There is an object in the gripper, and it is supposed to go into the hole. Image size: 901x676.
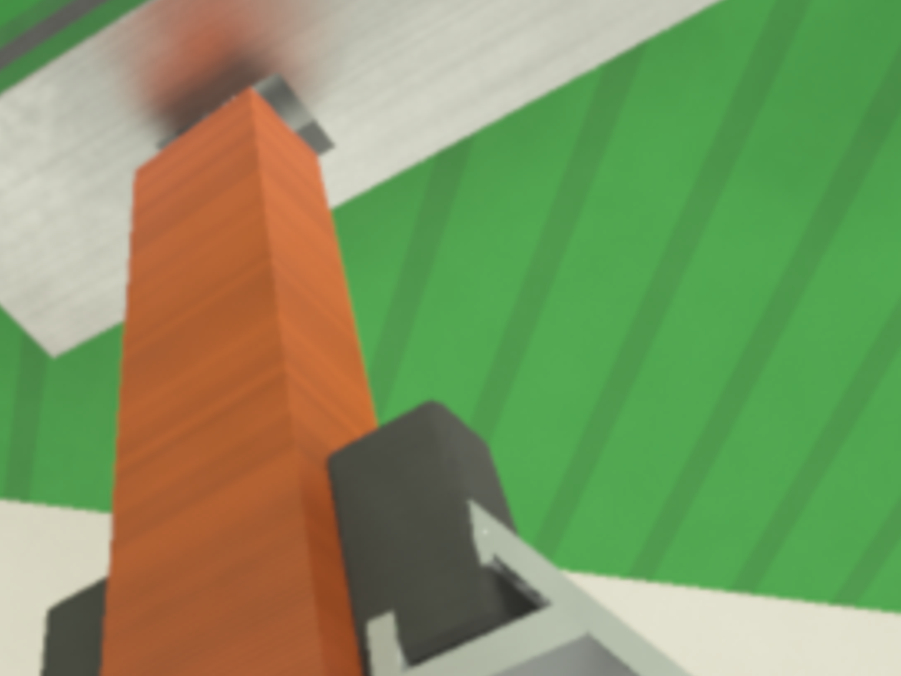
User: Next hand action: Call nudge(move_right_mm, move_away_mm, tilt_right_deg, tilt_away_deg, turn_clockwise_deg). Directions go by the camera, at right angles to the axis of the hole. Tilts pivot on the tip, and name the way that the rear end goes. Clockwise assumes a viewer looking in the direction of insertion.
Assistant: nudge(2.6, 1.6, 0, 0, 5)
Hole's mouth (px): (245, 145)
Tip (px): (225, 163)
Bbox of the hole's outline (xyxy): [154, 71, 337, 214]
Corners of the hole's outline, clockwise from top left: (154, 144), (278, 71), (337, 146), (214, 214)
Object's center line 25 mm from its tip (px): (237, 321)
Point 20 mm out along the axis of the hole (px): (256, 256)
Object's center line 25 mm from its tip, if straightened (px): (236, 321)
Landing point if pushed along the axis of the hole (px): (223, 136)
